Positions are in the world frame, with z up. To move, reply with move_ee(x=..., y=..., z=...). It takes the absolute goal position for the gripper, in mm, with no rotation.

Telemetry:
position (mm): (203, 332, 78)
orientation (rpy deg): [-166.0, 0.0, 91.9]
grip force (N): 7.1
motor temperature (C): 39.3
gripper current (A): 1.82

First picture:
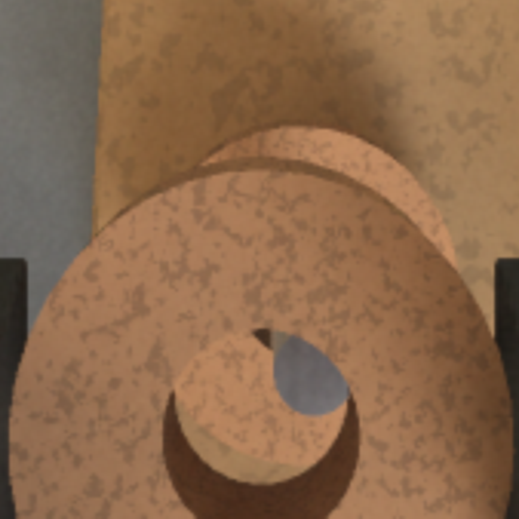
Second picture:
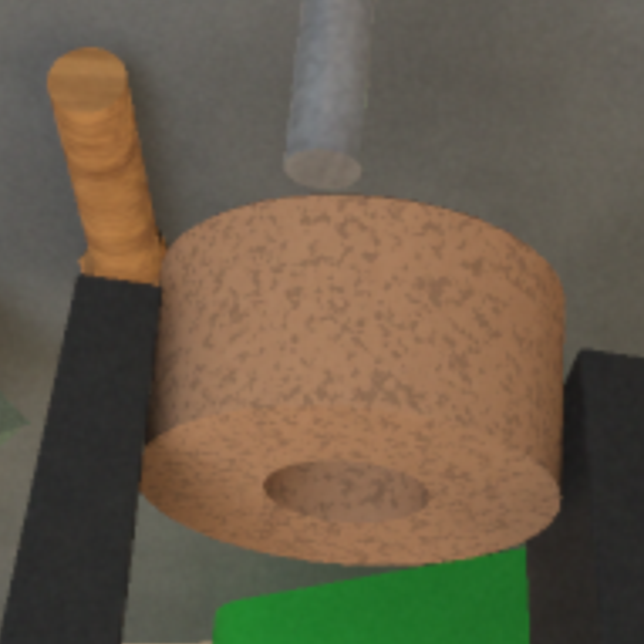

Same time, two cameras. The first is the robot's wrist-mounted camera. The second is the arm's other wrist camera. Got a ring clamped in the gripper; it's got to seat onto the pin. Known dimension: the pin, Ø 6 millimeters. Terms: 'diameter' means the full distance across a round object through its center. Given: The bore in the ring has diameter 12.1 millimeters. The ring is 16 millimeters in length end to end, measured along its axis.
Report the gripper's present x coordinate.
203 mm
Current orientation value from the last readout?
[-166.0, 0.0, 91.9]
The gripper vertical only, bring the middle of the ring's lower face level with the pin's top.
move_ee(x=203, y=332, z=68)
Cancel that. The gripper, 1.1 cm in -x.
move_ee(x=192, y=332, z=78)
